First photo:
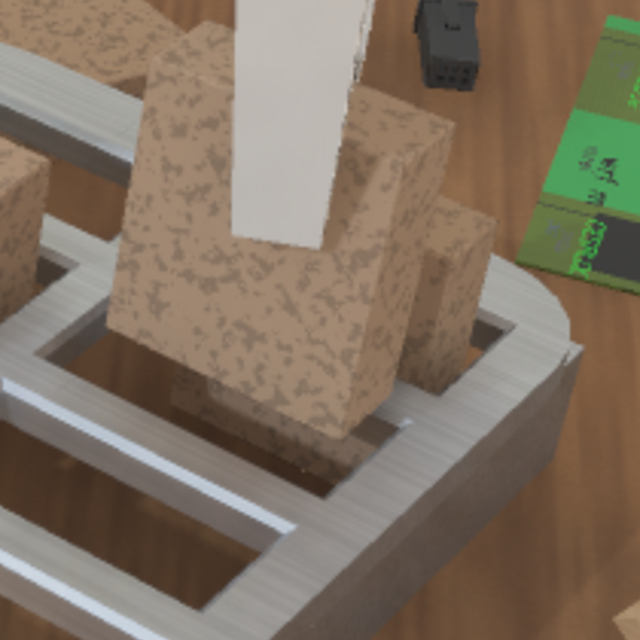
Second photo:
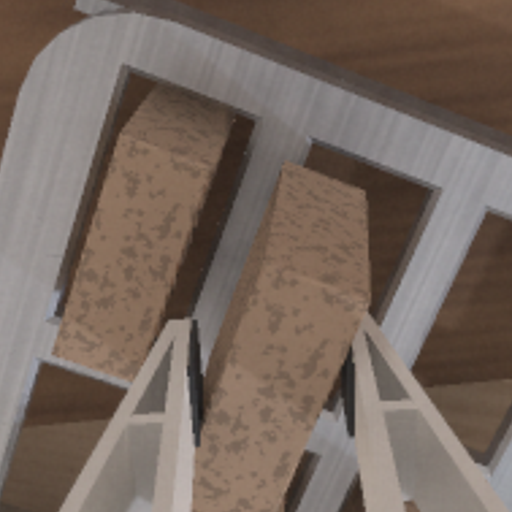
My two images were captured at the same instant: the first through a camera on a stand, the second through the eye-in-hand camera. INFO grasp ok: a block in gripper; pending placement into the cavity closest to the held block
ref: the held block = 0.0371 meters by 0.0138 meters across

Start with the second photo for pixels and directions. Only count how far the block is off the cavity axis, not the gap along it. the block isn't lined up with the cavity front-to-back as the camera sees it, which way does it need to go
back, away from the camera
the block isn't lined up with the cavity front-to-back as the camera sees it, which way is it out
forward, toward the camera
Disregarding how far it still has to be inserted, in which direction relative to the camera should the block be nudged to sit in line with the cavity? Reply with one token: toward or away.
away
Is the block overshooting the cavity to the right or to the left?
left
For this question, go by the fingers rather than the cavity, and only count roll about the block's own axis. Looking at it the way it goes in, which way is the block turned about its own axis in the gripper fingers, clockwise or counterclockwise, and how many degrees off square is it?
22.6° clockwise
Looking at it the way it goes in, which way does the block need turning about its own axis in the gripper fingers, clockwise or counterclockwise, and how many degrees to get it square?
22.6° counterclockwise
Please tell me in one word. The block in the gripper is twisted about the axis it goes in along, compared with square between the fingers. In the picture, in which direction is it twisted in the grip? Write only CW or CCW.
CW
